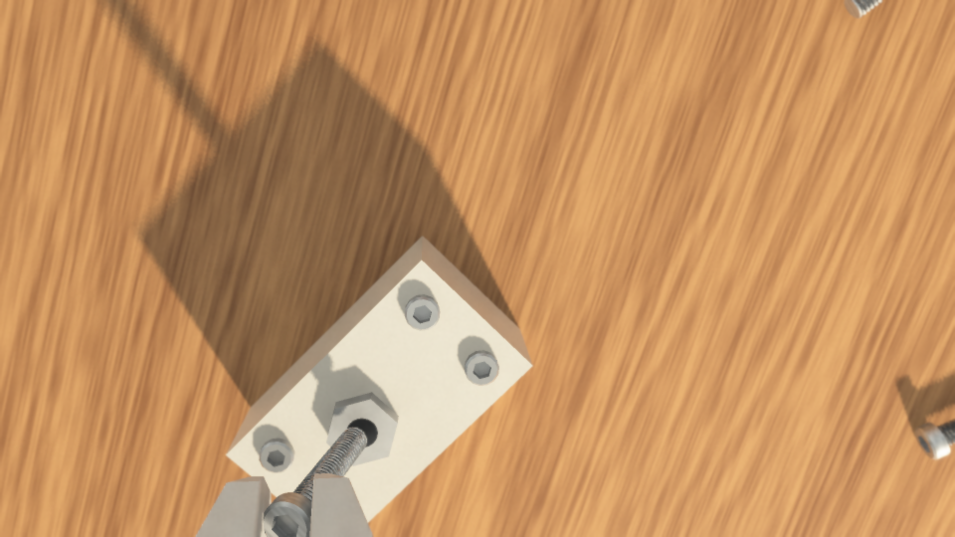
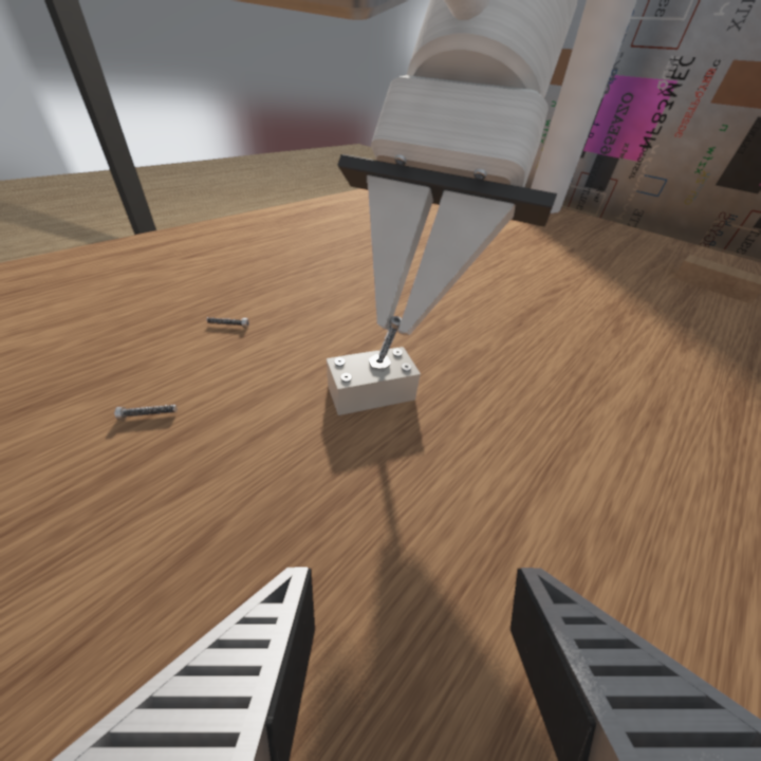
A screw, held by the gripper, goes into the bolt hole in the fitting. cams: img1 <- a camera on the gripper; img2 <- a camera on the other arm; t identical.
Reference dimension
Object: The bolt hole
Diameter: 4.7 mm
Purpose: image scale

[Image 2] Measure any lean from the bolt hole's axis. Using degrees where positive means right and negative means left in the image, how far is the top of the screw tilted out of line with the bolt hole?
13°

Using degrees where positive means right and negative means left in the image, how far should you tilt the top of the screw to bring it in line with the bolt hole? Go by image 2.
-13°

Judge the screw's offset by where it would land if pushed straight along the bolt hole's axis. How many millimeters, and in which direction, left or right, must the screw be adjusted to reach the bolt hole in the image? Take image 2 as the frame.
0.7 mm, left

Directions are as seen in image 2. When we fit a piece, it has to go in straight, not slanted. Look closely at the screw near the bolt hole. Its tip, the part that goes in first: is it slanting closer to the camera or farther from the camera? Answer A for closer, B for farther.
B

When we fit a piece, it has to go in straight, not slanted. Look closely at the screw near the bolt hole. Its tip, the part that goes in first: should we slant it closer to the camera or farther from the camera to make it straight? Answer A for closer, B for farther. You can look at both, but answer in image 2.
A

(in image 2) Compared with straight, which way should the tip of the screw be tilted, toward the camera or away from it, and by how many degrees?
Toward the camera, 6°
